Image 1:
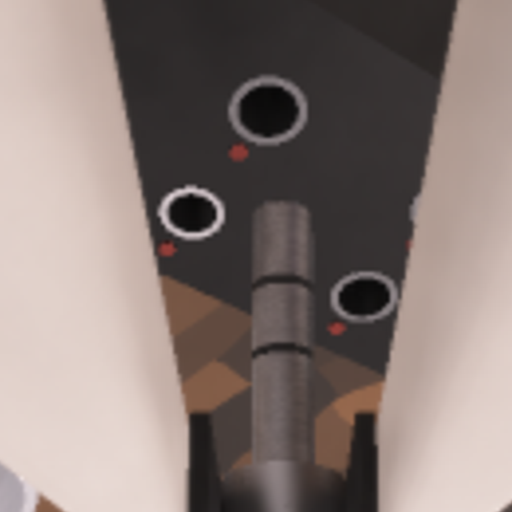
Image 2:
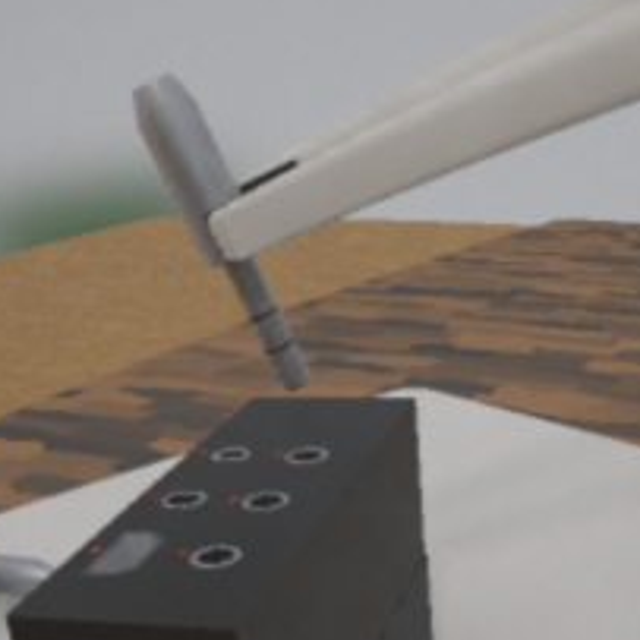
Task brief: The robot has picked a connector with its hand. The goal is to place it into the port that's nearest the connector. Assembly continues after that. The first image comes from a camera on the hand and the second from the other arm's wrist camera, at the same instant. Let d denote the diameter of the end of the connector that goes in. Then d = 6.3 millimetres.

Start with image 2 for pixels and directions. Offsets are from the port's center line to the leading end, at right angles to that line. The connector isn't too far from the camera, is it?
No, it isn't.

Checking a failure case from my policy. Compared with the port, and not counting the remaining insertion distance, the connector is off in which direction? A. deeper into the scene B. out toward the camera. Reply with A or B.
B

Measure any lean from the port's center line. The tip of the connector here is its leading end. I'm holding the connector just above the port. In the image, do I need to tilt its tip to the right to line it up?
No

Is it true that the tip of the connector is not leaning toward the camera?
Yes
